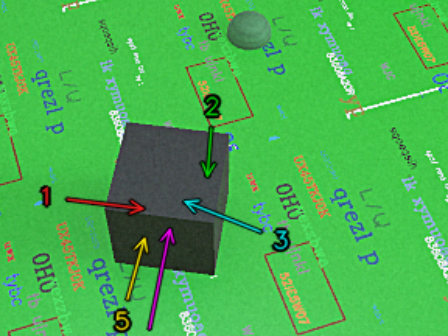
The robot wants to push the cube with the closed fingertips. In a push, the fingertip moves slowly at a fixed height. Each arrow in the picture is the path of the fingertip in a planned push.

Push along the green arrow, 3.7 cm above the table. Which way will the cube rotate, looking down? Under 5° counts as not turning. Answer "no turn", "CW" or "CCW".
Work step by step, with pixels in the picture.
The push goes from (211, 127) to (207, 175).
In the picture, it goes mostly down.
The center of mass is at (170, 199). Projected to the push's height, it's at (170, 192).
The push's line passes right of the center of mass.
Pushing down, right of the center of mass, turns it clockwise.
Answer: CW
